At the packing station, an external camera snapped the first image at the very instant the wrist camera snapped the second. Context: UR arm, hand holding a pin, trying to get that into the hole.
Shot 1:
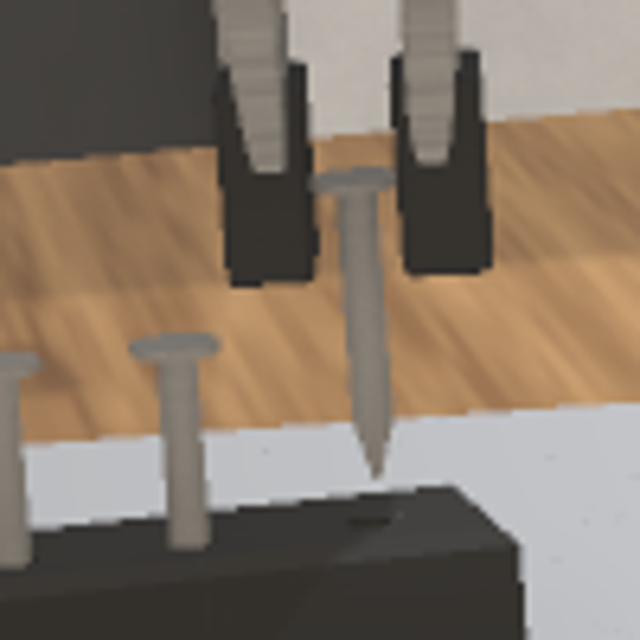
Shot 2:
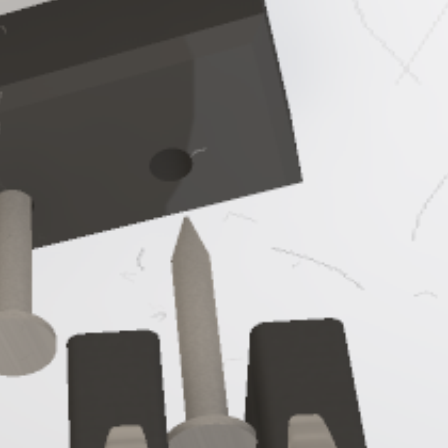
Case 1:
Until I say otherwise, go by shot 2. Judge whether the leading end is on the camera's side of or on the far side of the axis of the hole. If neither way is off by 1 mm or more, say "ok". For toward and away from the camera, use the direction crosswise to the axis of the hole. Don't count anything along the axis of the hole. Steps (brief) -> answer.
Shot 2: leading end at [186, 218], hole at [170, 165]
Shot 1: leading end at [377, 480], hole at [368, 522]
Let g be the gap along the axis, d the offset away from shot 2's camera, and s the offset to the right in shot 2
s ≈ 1.0 mm
In shot 2 it looks 5.5 mm out along the axis: 0.67 g + 0.74 d = 5.5
In shot 1 it looks 4.0 mm out along the axis: 0.97 g - 0.24 d + 0.01 s = 4.0
Solving: g = 4.9 mm, d = 3.0 mm
Answer: Far side
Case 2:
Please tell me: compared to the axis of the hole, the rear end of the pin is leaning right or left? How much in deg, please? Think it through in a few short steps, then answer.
Leading end at [186, 218]
20 mm back along its center line: [201, 367]
If it were straight, that would be at [201, 367]
The difference has a component of 0.0 px right
At about 10.57 px/mm, that's 0.0 / 10.57 = 0.0 mm
Its rear end leans asin(0.0 / 20) = 0° that way
Answer: 0 degrees
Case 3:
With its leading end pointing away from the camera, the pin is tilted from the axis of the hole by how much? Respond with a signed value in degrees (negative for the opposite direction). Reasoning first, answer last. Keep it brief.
If it were straight, the pin would be seen about 44° from end-on
It's seen about 44° from end-on
Its rear end leans 44 - 44 = 0°
Answer: 0
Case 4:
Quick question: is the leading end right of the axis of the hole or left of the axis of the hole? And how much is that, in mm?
Right, 1.0 mm
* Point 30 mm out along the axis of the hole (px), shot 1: [346, 221]
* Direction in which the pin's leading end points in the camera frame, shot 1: [0.11, 0.98, 0.15]
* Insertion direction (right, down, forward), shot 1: [0.11, 0.98, 0.15]
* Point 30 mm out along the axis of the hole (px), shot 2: [193, 390]
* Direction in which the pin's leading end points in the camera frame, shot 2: [-0.03, -0.83, 0.56]
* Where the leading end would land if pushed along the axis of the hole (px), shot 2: [182, 185]
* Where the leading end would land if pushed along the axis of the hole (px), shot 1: [381, 529]
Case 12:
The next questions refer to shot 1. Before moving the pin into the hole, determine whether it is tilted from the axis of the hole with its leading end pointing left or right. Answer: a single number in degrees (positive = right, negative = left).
0
